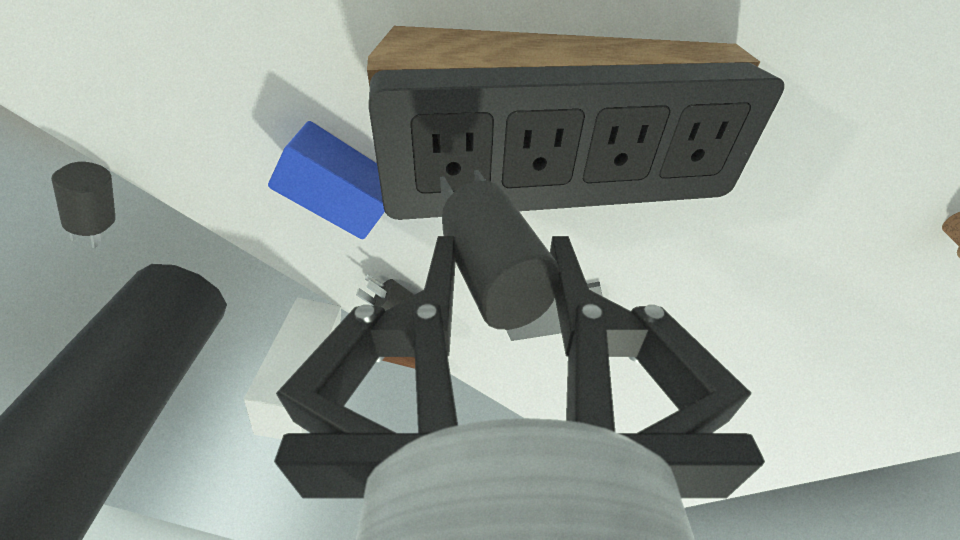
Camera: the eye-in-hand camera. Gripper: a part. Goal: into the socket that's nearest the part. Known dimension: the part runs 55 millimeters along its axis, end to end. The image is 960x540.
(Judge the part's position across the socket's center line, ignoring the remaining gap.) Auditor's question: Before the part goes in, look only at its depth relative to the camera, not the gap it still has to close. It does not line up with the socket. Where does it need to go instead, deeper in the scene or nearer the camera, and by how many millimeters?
Nearer the camera, 6 mm
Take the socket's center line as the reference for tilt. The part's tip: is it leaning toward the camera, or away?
toward
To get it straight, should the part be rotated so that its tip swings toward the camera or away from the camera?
Away from the camera
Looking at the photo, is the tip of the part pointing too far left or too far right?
It's pointing too far left.
